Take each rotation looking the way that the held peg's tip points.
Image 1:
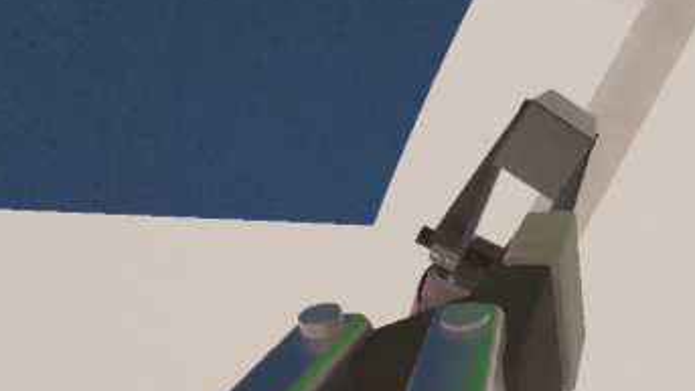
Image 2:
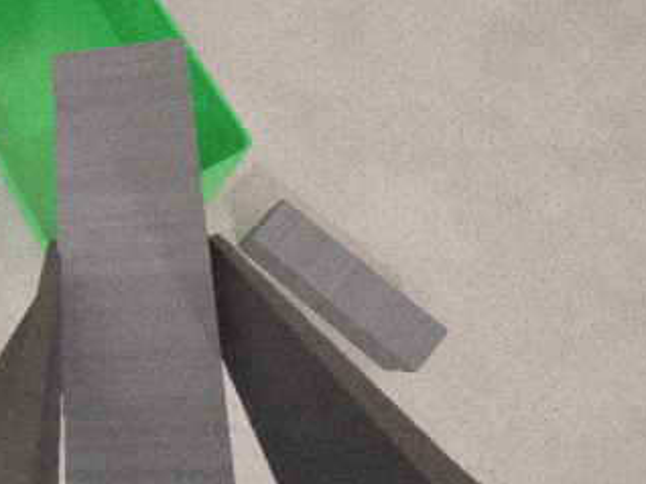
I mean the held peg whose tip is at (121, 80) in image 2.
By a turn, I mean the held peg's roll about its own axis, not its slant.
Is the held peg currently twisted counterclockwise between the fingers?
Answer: Yes
